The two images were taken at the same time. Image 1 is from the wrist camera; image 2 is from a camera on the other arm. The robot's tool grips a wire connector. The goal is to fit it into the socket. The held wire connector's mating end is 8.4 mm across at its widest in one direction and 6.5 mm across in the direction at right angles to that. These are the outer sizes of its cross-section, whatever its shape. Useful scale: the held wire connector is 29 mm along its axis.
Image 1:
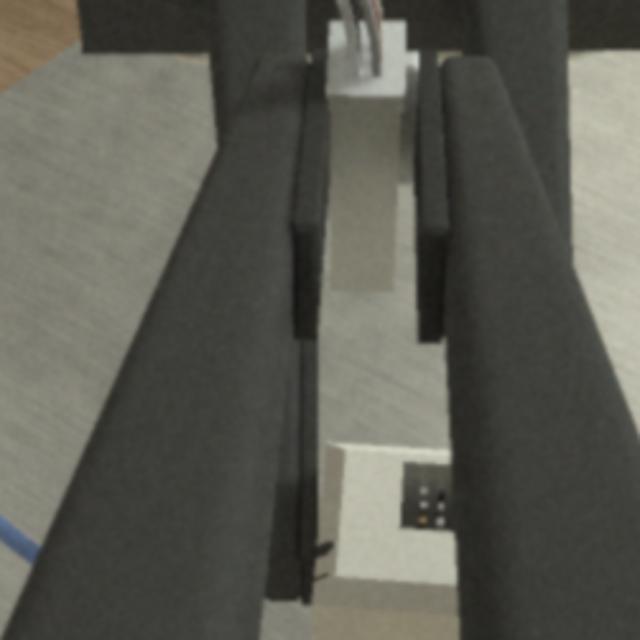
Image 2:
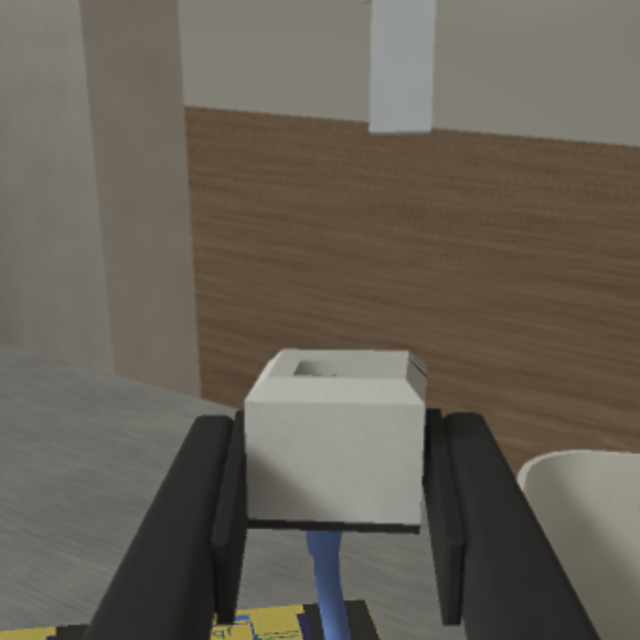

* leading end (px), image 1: (362, 262)
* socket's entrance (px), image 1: (432, 496)
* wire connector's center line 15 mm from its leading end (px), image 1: (364, 162)
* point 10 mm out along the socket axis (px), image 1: (437, 446)
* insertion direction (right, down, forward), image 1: [0.05, 0.64, 0.77]
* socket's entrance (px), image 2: (324, 368)
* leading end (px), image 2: (399, 132)
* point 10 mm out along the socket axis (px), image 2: (325, 287)
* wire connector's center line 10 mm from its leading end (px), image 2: (402, 32)
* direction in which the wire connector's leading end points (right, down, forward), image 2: [0.02, 0.93, 0.37]
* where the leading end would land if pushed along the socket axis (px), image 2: (392, 387)
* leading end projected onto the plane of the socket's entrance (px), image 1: (359, 419)
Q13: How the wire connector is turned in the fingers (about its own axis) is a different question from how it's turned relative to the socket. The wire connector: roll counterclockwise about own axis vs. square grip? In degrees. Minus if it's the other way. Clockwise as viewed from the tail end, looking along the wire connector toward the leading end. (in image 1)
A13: 0
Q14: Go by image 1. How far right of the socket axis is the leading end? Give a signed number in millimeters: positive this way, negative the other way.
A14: -8.9
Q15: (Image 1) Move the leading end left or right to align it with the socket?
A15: right
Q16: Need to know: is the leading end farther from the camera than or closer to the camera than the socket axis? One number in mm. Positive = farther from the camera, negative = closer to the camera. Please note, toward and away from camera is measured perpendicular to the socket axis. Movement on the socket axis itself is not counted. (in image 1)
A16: 10.2
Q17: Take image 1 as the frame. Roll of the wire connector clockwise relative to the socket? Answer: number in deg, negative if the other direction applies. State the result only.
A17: -2
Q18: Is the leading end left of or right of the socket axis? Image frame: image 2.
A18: right
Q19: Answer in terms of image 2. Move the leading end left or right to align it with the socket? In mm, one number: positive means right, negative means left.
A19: -8.3
